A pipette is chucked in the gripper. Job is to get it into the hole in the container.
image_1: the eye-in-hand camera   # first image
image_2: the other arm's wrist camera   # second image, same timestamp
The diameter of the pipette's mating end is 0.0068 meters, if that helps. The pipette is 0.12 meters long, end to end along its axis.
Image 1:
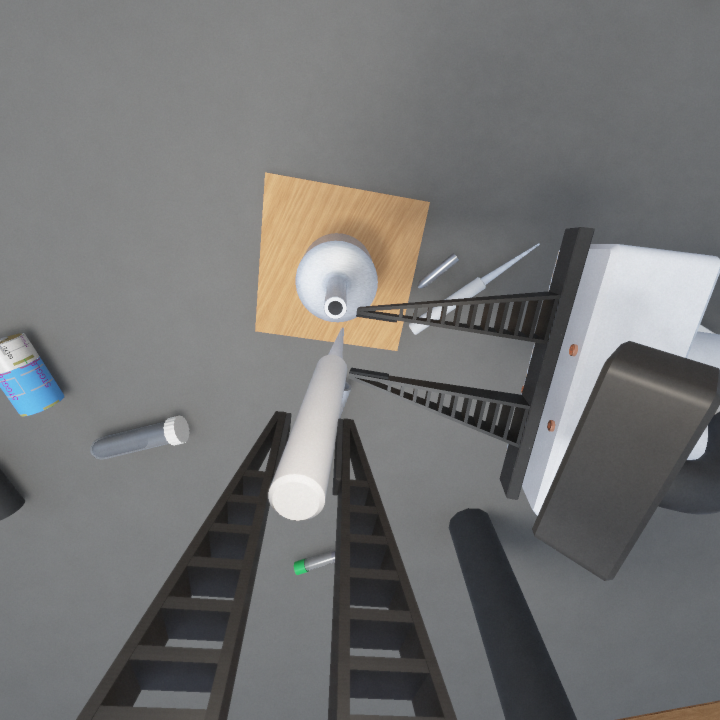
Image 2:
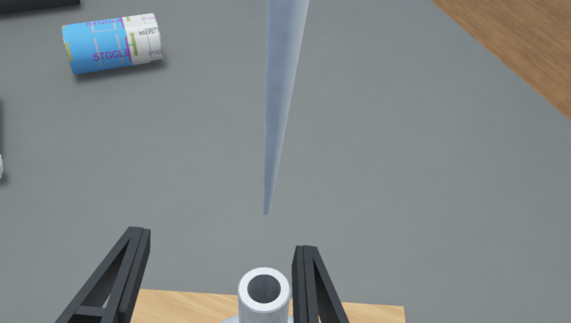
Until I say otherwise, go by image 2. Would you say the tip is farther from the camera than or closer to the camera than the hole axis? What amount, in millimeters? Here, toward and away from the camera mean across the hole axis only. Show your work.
Image 2: tip at (266, 212), hole at (264, 288)
Image 1: tip at (342, 328), hole at (335, 308)
Let g be the gap along the axis, d the offset away from image 2's camera, and s the offset to the right in image 2
s ≈ 0.1 mm
In image 2 it looks 14.4 mm out along the axis: 0.53 g + 0.85 d = 14.4
In image 1 it looks 4.1 mm across the axis (right is positive): -1.0 d + 0.03 s = 4.1
Solving: g = 33.7 mm, d = -4.1 mm
Answer: closer, 4.1 mm
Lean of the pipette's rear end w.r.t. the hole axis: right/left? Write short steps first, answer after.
Tip at (266, 212)
30 mm back along its center line: (280, 79)
If it were straight, that would be at (269, 87)
The difference has a component of 10.4 px right
At about 6.36 px/mm, that's 10.4 / 6.36 = 1.6 mm
Its rear end leans asin(1.6 / 30) = 3° that way, so its tip points left
Answer: right
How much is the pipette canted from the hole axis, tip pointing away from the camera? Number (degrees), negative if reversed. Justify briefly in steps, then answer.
Tip at (266, 212)
30 mm back along its center line: (280, 79)
If it were straight, that would be at (269, 87)
The difference has a component of 9.1 px farther from the camera
At about 3.79 px/mm, that's 9.1 / 3.79 = 2.4 mm
Its rear end leans asin(2.4 / 30) = 5° that way, so its tip points closer to the camera
Answer: -5
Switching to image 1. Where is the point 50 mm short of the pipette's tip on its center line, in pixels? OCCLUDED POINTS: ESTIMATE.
(332, 367)
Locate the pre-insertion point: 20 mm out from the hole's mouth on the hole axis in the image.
(334, 319)
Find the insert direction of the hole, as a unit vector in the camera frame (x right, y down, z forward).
[-0.04, -0.41, 0.91]
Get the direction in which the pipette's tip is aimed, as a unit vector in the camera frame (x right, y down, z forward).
[0.03, -0.35, 0.94]
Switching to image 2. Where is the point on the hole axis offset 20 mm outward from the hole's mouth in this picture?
(265, 238)
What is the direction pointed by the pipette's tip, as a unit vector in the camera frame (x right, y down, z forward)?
[-0.09, 0.77, 0.64]
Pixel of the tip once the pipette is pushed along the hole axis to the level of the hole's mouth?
(264, 303)
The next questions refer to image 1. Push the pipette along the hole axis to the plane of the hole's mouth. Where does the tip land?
(342, 308)
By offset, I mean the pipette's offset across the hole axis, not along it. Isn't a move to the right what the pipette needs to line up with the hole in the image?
No
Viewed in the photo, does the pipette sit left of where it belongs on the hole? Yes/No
No
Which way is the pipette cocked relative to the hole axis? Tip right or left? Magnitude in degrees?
right, 4°
